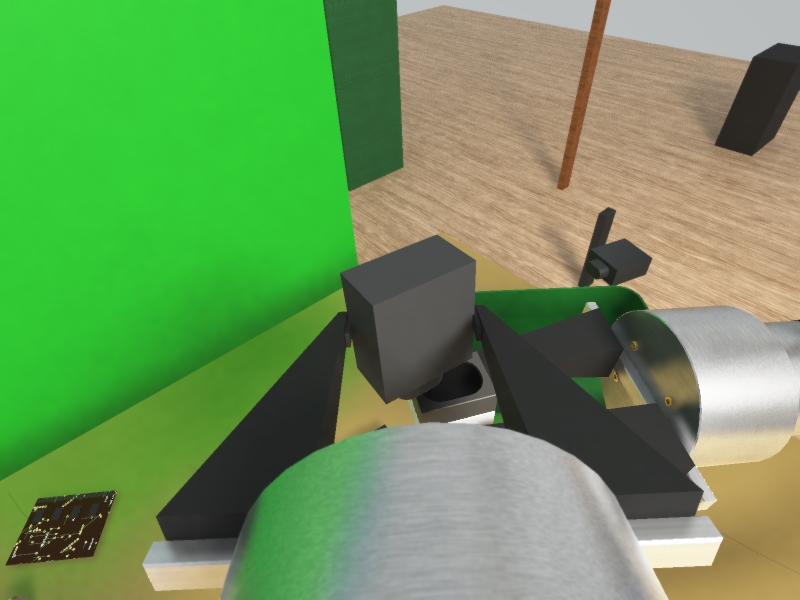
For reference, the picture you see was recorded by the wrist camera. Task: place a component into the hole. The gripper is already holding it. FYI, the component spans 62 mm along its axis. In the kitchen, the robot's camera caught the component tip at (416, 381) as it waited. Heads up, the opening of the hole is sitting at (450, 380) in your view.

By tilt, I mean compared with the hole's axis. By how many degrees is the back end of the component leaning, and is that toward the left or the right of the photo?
2.2°, toward the left.
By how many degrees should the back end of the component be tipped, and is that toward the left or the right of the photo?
2.2°, toward the right.
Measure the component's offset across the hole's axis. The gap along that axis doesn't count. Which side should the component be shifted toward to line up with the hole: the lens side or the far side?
the far side
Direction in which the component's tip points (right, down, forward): [0.07, 0.79, 0.61]
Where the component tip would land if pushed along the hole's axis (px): (416, 387)
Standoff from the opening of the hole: 4.3 mm
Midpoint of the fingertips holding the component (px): (411, 313)
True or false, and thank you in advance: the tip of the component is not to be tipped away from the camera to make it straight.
False
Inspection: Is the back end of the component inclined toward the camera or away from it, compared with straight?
The back end is inclined 5.8° away from the camera.
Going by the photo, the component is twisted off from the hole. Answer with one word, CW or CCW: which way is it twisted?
CCW
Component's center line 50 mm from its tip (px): (409, 292)
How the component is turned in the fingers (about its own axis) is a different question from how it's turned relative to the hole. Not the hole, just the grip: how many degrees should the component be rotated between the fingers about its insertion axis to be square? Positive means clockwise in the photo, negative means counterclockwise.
30.8°
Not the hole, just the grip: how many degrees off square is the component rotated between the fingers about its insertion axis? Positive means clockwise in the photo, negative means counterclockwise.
-30.8°
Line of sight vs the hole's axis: 36.3°
